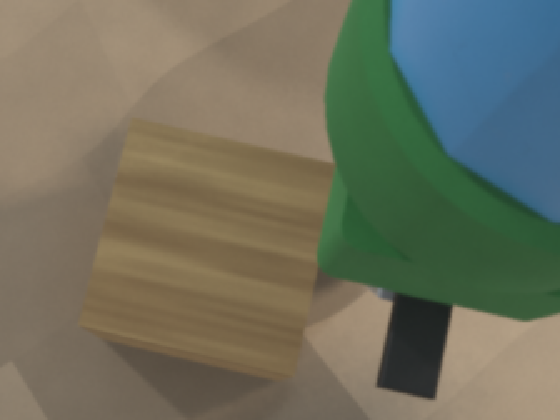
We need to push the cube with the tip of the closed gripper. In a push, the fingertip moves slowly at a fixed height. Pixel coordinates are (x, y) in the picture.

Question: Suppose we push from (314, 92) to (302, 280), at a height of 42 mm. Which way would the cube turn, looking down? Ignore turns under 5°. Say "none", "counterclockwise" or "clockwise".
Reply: clockwise
